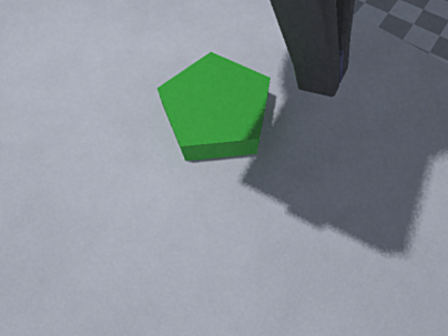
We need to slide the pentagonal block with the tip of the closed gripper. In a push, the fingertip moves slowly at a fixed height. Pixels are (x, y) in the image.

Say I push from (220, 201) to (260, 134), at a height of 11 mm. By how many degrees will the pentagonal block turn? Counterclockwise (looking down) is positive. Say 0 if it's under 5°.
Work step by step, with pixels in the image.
In the image, it goes mostly up.
The center of mass is at (216, 107).
The push's line passes right of the center of mass.
Pushing up, right of the center of mass, turns it counterclockwise.
Answer: 31
